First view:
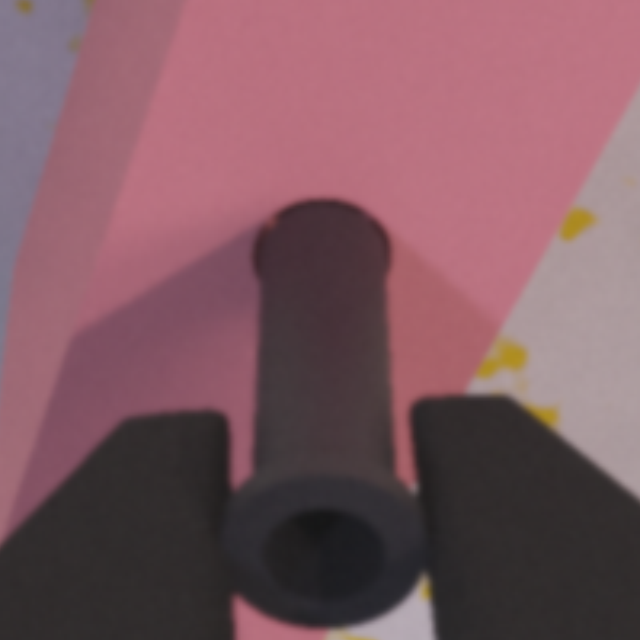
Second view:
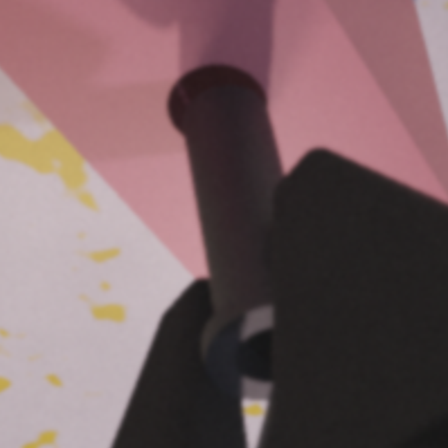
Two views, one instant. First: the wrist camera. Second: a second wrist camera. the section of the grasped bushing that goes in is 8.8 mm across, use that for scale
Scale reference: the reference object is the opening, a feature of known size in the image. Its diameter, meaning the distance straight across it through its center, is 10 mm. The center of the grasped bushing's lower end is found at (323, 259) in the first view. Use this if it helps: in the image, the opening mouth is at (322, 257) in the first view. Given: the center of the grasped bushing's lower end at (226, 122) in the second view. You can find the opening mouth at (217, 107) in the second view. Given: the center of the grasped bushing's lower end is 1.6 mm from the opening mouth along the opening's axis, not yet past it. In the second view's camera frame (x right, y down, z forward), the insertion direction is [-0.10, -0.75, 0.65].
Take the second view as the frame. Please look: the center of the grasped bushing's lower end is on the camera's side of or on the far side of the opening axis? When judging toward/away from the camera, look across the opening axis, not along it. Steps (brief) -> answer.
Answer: The second view: tip at (226, 122), opening at (217, 107)
The first view: tip at (323, 259), opening at (322, 257)
Let g be the gap along the axis, d the offset away from the second view's camera, and s the offset to the right in the second view
s ≈ 0.8 mm
In the second view it looks 1.5 mm out along the axis: 0.58 g + 0.81 d = 1.5
In the first view it looks 0.2 mm out along the axis: 0.59 g - 0.46 d - 0.66 s = 0.2
Solving: g = 1.7 mm, d = 0.6 mm
So: far side
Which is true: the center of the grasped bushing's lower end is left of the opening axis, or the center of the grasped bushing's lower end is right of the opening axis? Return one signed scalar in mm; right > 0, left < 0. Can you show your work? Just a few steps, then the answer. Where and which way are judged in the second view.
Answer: Tip at (226, 122), opening at (217, 107)
Gap along the axis ≈ 1.6 mm
Pushed straight in, it lands at (225, 112)
Its miss has a component of 7.9 px right
Scale that way ≈ 10.08 px/mm
Offset = 7.9 / 10.08 = 0.8 mm
So: 0.8
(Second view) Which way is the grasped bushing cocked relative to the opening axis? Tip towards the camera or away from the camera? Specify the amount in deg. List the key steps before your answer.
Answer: If it were straight, the grasped bushing would be seen about 36° from end-on
It's seen about 38° from end-on
Its rear end leans 38 - 36 = 2° away from the camera, so its tip points towards the camera
So: towards, 2 degrees
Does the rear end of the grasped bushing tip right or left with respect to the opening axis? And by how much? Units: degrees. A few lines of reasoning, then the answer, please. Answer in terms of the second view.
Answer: Tip at (226, 122)
20 mm back along its center line: (255, 260)
If it were straight, that would be at (234, 259)
The difference has a component of 21.8 px right
At about 11.37 px/mm, that's 21.8 / 11.37 = 1.9 mm
Its rear end leans asin(1.9 / 20) = 5° that way, so its tip points left
So: right, 5 degrees
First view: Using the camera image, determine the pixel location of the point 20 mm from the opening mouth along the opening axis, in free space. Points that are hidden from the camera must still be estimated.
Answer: (337, 449)
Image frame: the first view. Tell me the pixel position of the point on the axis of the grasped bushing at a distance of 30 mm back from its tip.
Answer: (324, 539)
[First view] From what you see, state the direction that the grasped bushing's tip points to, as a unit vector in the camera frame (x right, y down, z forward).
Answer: [-0.05, -0.70, 0.72]
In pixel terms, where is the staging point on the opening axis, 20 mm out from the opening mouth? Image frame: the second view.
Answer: (224, 241)
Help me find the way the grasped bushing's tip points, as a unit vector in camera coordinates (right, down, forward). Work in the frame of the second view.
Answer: [-0.19, -0.76, 0.63]
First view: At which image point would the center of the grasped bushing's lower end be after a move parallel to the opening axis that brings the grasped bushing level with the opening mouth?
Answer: (322, 245)
